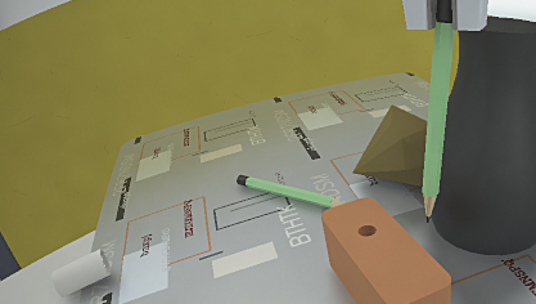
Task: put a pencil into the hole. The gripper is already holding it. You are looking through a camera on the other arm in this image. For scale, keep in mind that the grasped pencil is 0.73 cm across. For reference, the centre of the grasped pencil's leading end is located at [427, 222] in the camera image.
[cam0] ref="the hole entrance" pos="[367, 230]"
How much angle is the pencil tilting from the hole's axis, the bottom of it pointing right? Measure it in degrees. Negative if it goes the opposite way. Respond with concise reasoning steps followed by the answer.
Bottom at [427, 222]
50 mm back along its center line: [436, 123]
If it were straight, that would be at [426, 122]
The difference has a component of 9.2 px right
At about 2.47 px/mm, that's 9.2 / 2.47 = 3.7 mm
Its back end leans asin(3.7 / 50) = 4° that way, so its bottom points left
Final answer: -4
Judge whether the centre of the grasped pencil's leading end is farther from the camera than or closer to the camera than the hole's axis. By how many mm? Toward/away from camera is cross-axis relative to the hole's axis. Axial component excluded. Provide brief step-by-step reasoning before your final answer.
Bottom at [427, 222], hole at [367, 230]
Gap along the axis ≈ 0.2 mm
Pushed straight in, it lands at [427, 222]
Its miss has a component of 4.1 px farther from the camera
Scale that way ≈ 1.27 px/mm
Offset = 4.1 / 1.27 = 3.2 mm
Final answer: farther, 3.2 mm
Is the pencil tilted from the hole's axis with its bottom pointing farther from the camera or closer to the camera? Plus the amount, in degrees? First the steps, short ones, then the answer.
Bottom at [427, 222]
50 mm back along its center line: [436, 123]
If it were straight, that would be at [426, 122]
The difference has a component of 1.2 px closer to the camera
At about 0.96 px/mm, that's 1.2 / 0.96 = 1.2 mm
Its back end leans asin(1.2 / 50) = 1° that way, so its bottom points farther from the camera
Final answer: farther, 1°
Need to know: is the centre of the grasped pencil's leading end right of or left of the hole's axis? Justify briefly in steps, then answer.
Bottom at [427, 222], hole at [367, 230]
Gap along the axis ≈ 0.2 mm
Pushed straight in, it lands at [427, 222]
Its miss has a component of 61.0 px right
Scale that way ≈ 2.17 px/mm
Offset = 61.0 / 2.17 = 28.1 mm
Final answer: right
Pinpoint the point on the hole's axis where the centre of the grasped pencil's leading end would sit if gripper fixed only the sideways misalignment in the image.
[367, 230]
